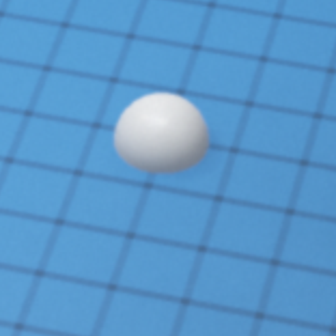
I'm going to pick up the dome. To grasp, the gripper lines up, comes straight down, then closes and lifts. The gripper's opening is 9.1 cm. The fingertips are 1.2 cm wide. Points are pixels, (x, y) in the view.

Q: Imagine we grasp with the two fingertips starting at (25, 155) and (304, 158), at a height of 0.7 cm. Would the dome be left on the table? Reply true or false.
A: true
